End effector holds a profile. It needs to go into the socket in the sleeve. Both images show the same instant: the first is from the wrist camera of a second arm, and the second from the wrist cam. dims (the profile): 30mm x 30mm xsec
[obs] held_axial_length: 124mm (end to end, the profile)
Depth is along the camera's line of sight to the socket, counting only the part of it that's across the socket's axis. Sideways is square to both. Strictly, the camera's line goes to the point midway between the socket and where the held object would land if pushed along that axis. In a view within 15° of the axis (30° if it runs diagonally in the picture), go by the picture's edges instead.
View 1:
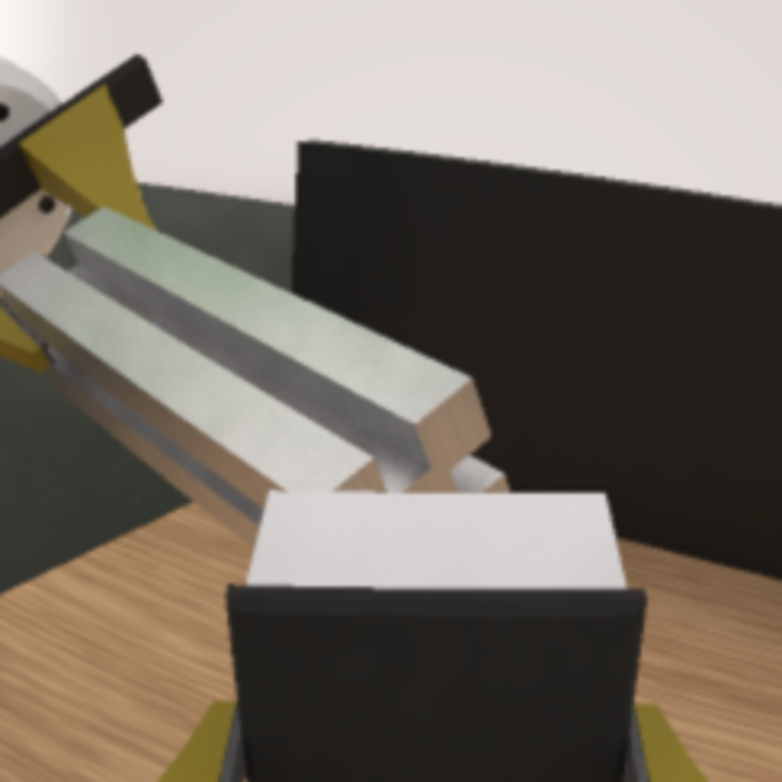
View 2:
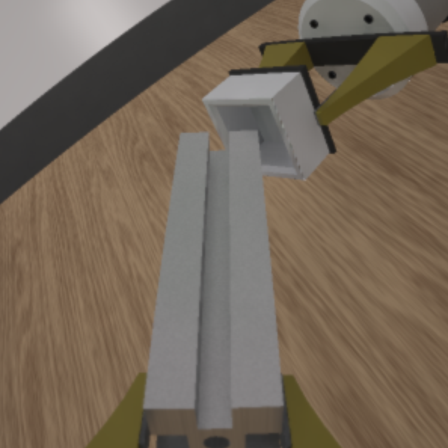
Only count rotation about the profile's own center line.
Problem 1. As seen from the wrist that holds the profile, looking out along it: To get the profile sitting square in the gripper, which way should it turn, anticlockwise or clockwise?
Clockwise

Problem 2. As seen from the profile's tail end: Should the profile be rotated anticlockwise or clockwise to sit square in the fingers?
Clockwise

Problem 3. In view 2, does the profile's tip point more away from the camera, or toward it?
Away

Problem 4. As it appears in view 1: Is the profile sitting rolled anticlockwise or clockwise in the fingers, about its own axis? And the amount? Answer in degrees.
Clockwise, 4°

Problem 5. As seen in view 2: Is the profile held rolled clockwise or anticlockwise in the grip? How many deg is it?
Anticlockwise, 4°
